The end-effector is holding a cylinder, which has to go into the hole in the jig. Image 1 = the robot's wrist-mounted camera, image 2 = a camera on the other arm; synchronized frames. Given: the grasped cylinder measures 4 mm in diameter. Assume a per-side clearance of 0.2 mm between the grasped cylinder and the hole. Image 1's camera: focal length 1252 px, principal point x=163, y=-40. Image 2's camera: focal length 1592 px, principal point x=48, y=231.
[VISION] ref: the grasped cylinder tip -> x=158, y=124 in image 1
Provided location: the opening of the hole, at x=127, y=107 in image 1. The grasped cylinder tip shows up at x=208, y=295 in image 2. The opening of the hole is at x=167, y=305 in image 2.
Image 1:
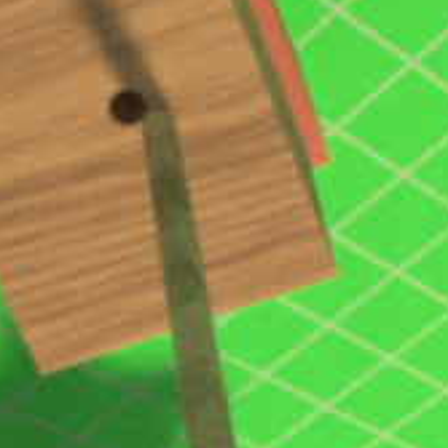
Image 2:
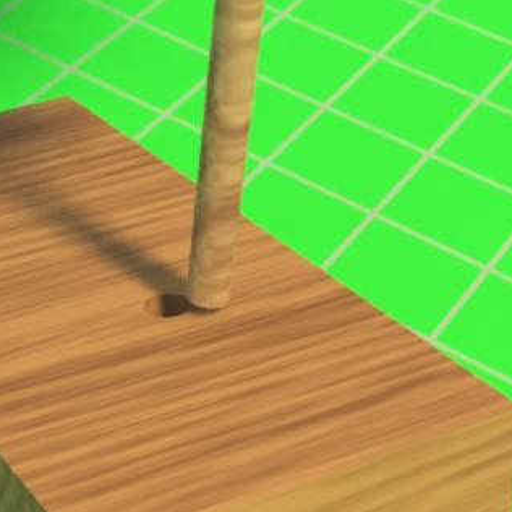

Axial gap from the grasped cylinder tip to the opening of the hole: 1 mm
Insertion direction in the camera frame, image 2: [0.07, 0.90, 0.44]
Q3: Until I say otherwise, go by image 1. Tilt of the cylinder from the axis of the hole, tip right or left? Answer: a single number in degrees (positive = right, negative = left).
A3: -5
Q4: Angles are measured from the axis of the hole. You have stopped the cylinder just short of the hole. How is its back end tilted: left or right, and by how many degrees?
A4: Right, 5°
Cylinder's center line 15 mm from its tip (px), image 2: x=223, y=155
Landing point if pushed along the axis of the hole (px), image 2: x=208, y=309
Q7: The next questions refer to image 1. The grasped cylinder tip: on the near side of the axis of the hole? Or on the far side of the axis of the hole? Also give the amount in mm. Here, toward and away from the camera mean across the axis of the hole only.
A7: 1 mm to the far side
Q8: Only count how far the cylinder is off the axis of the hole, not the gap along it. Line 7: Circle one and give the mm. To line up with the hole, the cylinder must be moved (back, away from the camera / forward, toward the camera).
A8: Forward, toward the camera, 1 mm
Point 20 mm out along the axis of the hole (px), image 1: x=123, y=191
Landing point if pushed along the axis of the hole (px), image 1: x=158, y=119
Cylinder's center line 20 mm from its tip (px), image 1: x=177, y=238
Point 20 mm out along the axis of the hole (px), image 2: x=158, y=103
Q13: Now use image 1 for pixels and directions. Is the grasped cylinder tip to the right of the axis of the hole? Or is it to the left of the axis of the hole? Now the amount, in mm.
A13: 4 mm right
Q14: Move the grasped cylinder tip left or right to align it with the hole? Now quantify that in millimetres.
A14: 4 mm left
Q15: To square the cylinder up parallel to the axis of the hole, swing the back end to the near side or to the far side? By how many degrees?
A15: 9° to the near side
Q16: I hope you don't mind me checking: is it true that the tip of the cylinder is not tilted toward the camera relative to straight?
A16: No
